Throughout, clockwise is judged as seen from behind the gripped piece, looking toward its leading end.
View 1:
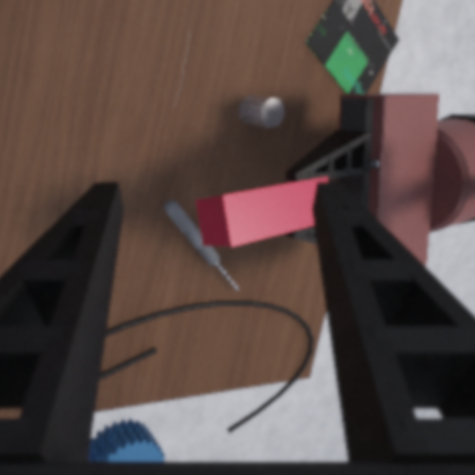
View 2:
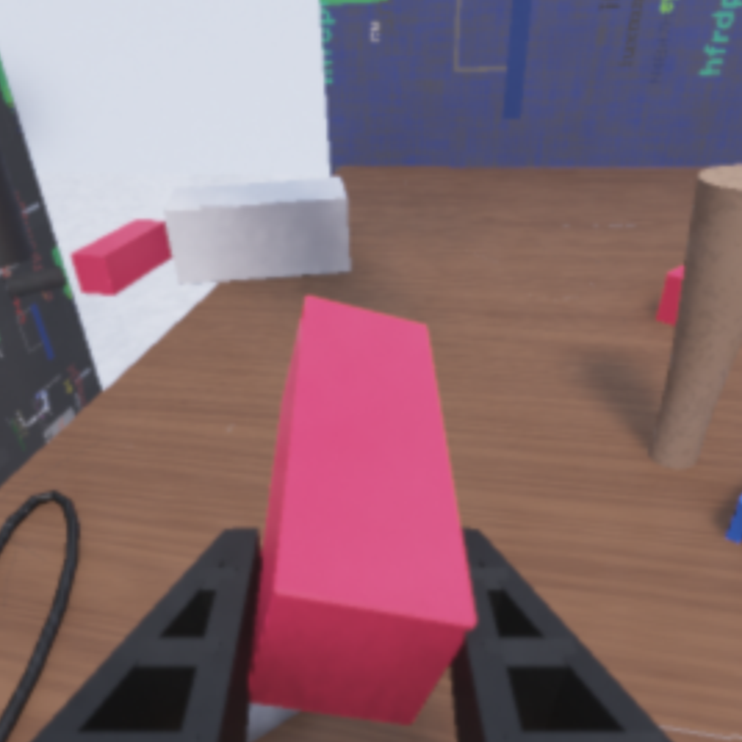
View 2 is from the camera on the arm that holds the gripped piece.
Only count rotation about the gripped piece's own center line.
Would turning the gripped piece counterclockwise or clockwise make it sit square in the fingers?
Counterclockwise

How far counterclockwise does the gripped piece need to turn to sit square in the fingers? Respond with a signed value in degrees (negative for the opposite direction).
+15
